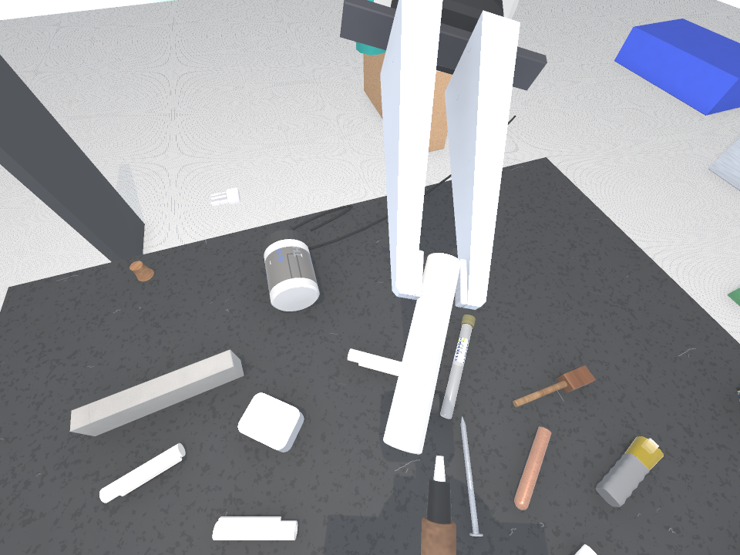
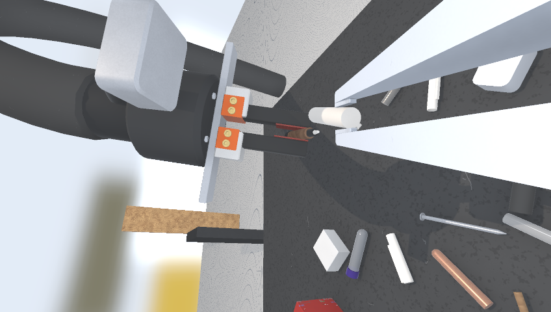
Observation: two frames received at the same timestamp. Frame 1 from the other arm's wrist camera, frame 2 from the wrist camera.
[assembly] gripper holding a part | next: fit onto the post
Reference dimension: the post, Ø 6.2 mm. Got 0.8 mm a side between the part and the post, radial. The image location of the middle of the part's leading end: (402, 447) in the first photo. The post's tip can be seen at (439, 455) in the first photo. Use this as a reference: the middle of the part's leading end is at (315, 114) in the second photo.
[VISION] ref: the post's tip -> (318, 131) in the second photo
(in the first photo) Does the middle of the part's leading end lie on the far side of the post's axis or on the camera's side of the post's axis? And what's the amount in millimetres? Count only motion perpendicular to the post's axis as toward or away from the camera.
camera's side, 6.1 mm
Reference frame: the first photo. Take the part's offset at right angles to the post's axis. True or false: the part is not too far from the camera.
True
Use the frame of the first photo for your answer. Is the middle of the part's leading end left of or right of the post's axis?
left
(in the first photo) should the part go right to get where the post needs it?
yes
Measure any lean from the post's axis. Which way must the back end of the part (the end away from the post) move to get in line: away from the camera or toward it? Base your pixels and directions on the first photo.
Away from the camera
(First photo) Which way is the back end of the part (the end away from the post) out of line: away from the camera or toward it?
Toward it
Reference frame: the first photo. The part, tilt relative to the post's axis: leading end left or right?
left
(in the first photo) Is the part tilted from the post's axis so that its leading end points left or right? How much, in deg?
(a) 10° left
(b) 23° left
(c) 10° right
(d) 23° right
a
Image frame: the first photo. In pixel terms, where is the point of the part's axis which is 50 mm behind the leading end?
(441, 270)
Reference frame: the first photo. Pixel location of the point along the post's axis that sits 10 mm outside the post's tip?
(440, 415)
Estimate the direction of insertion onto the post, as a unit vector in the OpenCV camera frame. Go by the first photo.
[-0.10, 0.92, -0.38]
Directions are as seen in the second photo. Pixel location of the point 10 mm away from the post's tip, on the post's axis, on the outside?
(324, 130)
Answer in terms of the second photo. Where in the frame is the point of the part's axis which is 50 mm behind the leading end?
(347, 117)
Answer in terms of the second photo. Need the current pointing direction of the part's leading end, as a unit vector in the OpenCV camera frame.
[-0.18, -0.19, 0.96]
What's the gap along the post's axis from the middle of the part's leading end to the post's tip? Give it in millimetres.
1.4 mm
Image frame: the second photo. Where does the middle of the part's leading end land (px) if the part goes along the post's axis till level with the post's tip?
(314, 115)
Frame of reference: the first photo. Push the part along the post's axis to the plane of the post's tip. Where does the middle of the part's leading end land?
(401, 453)
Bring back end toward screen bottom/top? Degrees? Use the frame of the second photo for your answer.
Toward screen top, 7°
